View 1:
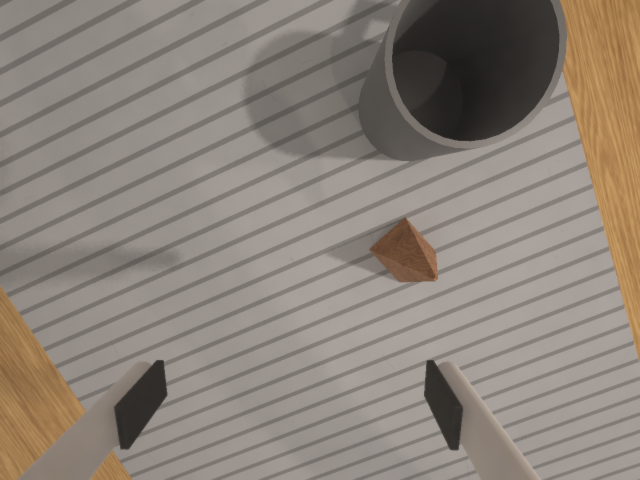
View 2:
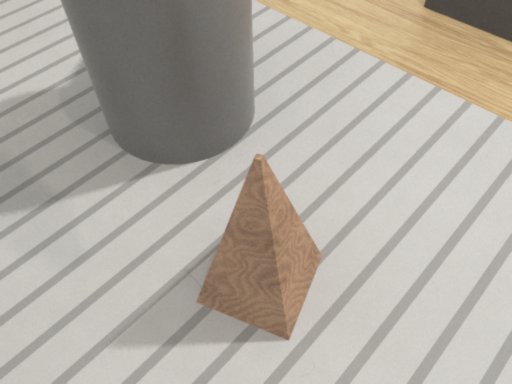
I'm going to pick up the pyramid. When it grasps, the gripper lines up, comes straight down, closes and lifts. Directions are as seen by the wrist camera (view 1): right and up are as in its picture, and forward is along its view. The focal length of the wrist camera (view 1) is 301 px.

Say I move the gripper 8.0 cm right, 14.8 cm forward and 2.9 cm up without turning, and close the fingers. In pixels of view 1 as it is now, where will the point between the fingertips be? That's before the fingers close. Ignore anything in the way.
(408, 257)

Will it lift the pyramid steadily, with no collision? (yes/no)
yes

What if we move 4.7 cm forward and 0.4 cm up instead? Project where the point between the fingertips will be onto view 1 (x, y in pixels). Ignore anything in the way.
(303, 322)

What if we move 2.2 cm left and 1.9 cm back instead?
(200, 412)

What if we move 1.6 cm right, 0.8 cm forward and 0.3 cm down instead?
(343, 374)

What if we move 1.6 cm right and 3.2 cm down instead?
(345, 476)
